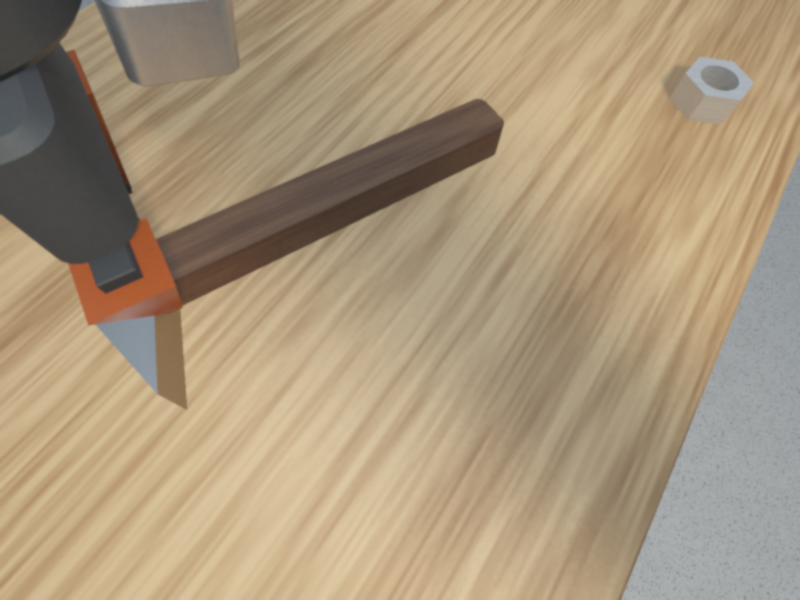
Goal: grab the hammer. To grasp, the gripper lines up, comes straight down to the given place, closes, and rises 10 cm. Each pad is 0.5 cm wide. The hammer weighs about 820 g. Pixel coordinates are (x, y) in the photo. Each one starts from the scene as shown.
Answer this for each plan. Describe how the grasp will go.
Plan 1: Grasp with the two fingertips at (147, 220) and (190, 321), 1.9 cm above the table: It's held firmly, and lifts cleanly.
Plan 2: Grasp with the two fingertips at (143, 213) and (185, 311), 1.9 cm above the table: It's held firmly, and lifts cleanly.
